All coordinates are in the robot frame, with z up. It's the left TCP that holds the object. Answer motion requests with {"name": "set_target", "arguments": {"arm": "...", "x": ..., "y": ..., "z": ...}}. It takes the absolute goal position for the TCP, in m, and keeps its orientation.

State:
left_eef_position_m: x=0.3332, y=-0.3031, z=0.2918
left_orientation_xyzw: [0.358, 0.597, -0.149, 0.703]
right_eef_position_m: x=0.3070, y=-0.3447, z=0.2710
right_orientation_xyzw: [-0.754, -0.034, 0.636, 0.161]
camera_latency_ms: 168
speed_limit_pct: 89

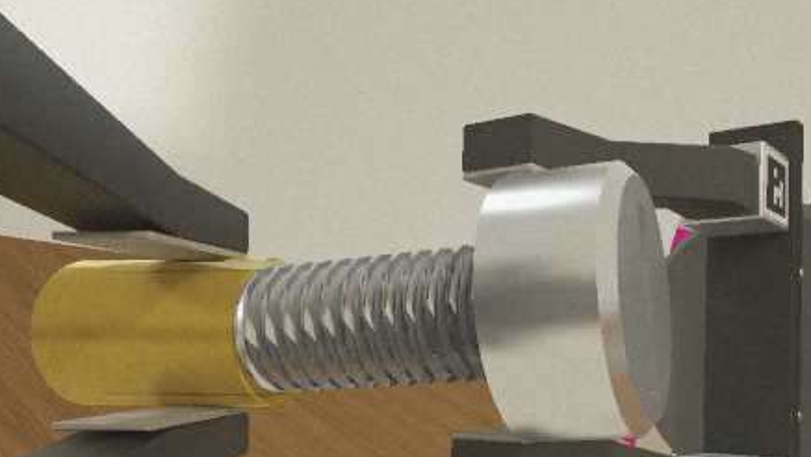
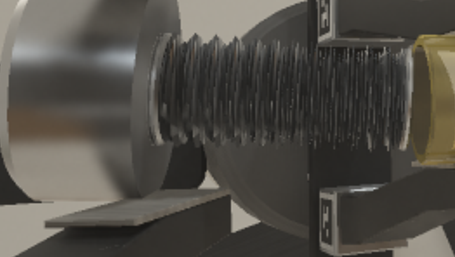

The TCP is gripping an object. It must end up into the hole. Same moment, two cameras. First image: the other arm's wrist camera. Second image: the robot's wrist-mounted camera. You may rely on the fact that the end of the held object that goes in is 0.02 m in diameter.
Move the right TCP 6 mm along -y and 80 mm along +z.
{"name": "set_target", "arguments": {"arm": "right", "x": 0.3070, "y": -0.3507, "z": 0.3510}}
